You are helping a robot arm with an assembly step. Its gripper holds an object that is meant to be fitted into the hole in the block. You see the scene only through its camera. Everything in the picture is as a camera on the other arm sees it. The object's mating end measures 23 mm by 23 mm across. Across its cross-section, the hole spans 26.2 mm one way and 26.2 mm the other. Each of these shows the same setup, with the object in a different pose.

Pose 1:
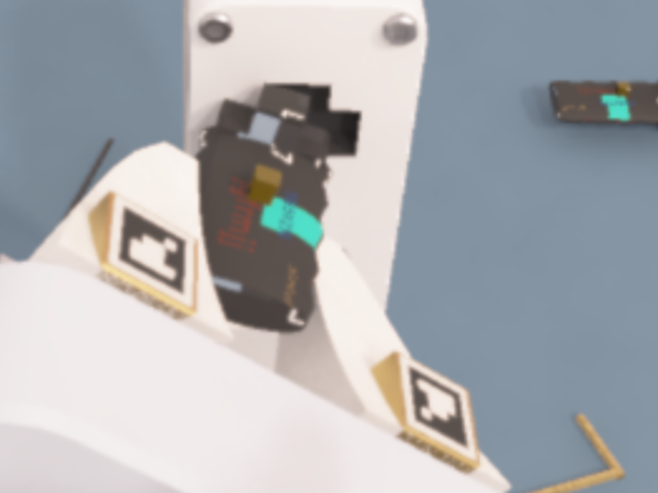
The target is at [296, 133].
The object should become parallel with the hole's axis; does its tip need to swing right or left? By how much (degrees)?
left, 7°
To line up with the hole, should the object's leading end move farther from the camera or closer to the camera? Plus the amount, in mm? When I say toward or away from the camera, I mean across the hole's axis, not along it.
farther, 3.4 mm
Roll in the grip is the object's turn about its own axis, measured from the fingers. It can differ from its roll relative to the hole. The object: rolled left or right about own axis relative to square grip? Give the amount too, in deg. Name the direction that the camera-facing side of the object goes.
left, 21°
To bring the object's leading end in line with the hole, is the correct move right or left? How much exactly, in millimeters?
right, 5.4 mm
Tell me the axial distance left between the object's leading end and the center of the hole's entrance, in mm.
3.6 mm

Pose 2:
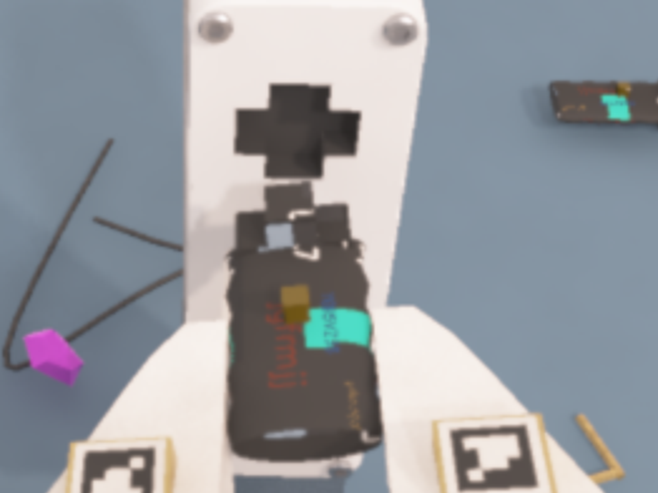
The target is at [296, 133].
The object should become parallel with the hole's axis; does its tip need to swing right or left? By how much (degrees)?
right, 1°
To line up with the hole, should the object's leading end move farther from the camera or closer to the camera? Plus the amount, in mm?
closer, 8.9 mm
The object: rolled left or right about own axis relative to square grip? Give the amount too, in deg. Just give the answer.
0°
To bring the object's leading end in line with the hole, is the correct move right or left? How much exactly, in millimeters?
right, 1.7 mm
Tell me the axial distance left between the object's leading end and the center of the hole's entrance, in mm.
18.3 mm

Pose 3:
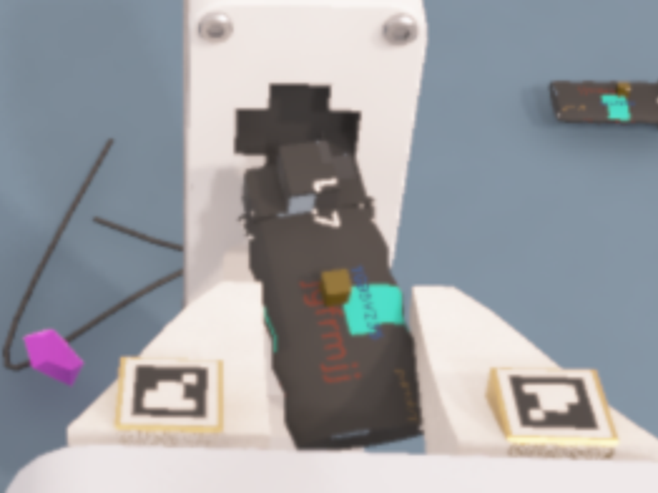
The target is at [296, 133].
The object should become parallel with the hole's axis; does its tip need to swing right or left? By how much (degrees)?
right, 10°
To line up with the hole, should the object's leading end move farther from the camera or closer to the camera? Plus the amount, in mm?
closer, 0.2 mm
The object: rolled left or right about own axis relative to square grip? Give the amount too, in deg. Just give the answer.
right, 2°
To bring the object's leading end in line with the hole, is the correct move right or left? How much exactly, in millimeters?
right, 0.4 mm
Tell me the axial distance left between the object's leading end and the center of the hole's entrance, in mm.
12.7 mm

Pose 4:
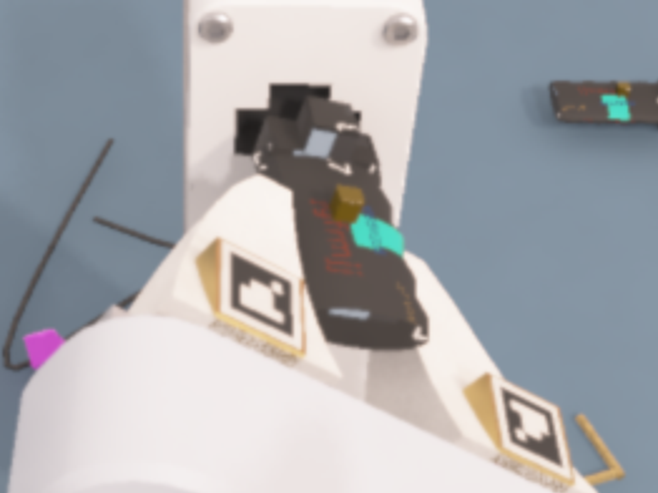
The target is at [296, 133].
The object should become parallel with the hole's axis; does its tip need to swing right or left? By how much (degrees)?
right, 6°
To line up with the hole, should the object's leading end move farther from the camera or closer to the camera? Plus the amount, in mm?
closer, 1.3 mm
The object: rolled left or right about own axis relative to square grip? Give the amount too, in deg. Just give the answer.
left, 19°
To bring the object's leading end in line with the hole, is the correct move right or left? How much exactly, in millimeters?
left, 2.8 mm
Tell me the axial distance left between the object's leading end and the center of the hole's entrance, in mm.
1.8 mm

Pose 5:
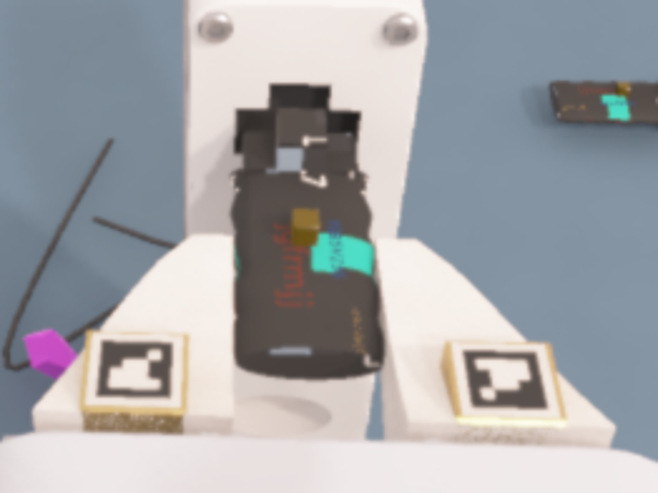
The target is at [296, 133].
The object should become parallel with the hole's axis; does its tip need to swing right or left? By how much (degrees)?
0°
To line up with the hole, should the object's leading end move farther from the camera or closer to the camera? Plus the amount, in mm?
0.0 mm
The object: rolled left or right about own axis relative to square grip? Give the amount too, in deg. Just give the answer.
0°
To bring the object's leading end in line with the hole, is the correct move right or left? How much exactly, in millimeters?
0.0 mm
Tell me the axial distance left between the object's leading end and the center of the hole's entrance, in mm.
5.5 mm

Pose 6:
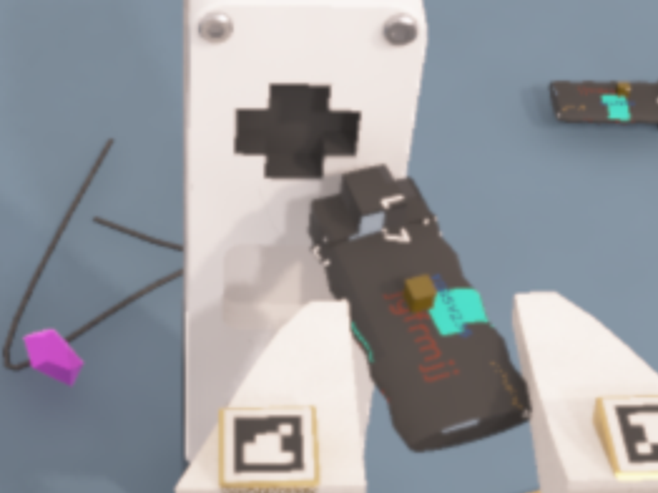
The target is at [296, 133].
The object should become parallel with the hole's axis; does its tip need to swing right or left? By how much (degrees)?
right, 17°
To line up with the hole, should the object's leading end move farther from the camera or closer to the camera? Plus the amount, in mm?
closer, 14.9 mm
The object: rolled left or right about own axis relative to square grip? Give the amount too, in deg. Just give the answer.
right, 5°
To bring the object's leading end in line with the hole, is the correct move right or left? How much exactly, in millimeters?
left, 11.7 mm
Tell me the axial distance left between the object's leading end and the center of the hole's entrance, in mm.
6.6 mm
